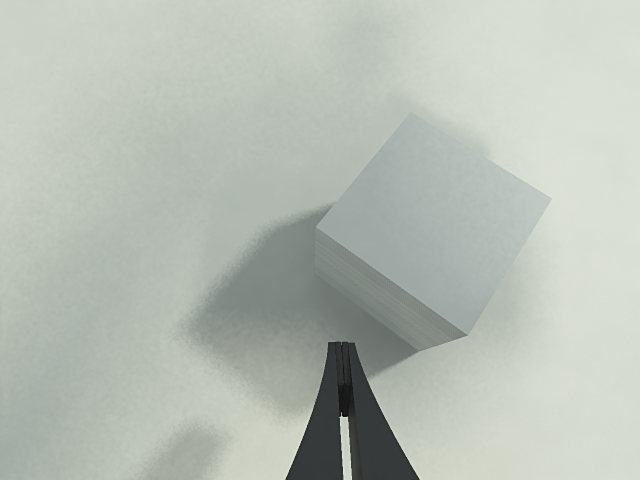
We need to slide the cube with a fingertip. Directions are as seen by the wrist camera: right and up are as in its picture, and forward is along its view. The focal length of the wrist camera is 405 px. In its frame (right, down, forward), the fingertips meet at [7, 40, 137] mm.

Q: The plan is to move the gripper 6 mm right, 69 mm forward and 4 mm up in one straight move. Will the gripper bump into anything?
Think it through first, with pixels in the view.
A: Path of the gripper's tip: [340, 357] to [345, 309]
Height above the table: 55 mm to -9 mm
After 55 mm, a finger hits the table at [345, 328].
Answer: Yes

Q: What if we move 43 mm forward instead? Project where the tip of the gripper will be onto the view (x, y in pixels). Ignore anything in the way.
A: [335, 329]

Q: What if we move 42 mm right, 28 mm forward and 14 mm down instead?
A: [440, 370]

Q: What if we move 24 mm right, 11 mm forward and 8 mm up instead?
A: [405, 326]
